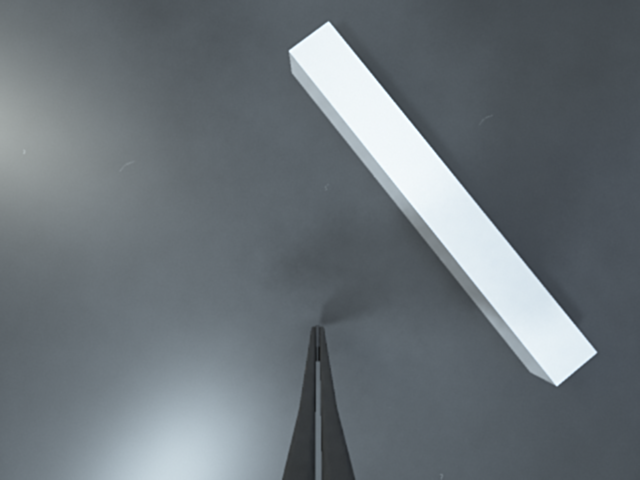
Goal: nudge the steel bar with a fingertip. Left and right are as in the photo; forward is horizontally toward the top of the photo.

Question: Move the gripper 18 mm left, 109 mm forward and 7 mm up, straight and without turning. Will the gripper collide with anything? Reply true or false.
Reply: false

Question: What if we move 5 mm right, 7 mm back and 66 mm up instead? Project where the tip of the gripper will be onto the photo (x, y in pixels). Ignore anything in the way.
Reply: (336, 415)
